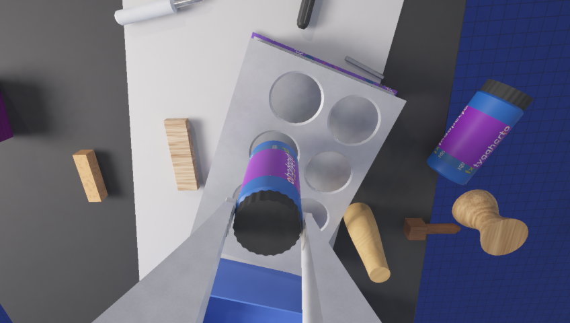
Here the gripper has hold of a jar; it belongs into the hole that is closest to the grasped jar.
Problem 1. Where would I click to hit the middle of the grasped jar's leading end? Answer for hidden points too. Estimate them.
(273, 162)
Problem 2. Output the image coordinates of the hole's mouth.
(274, 154)
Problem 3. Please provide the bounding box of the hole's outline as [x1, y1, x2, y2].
[251, 131, 297, 175]
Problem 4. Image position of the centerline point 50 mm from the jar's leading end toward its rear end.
(271, 189)
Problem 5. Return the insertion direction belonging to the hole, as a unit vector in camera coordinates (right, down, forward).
[0.00, -0.42, 0.91]
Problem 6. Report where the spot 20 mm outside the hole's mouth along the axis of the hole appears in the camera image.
(273, 162)
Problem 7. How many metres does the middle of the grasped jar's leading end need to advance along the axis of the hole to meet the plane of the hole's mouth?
0.0205 m
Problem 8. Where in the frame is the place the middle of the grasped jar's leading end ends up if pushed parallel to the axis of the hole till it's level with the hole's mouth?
(274, 153)
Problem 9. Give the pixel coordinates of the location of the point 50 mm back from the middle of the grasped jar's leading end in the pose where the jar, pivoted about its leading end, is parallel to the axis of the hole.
(271, 189)
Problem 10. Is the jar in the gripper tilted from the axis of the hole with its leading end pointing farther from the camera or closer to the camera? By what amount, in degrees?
0 degrees
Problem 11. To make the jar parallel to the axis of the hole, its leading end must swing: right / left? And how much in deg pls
0 degrees
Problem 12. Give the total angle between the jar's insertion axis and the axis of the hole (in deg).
0 degrees
